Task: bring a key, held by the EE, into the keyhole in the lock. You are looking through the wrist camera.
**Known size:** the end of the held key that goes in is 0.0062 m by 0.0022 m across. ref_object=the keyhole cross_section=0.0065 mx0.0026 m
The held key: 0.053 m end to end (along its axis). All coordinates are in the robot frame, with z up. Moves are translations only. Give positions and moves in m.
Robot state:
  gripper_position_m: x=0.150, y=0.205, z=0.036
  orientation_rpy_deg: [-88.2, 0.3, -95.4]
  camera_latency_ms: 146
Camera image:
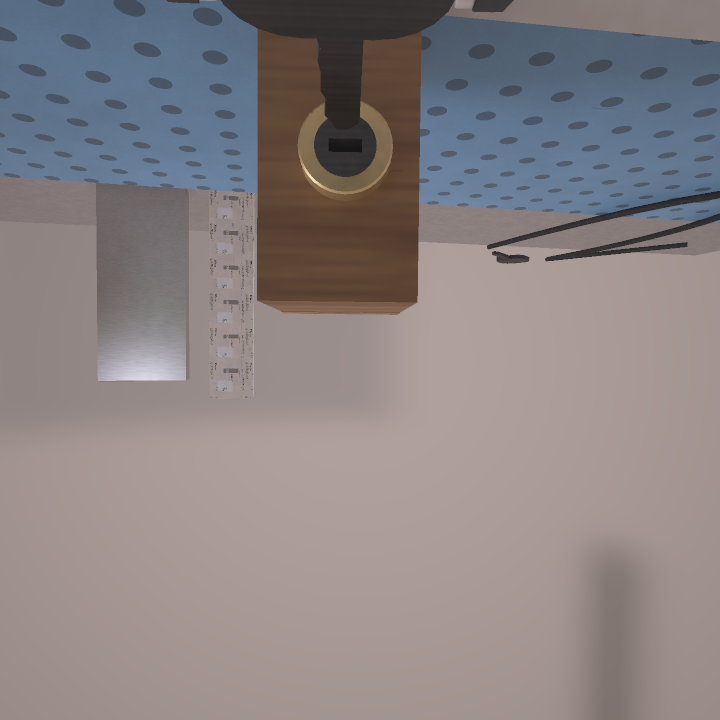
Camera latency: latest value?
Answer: 146 ms
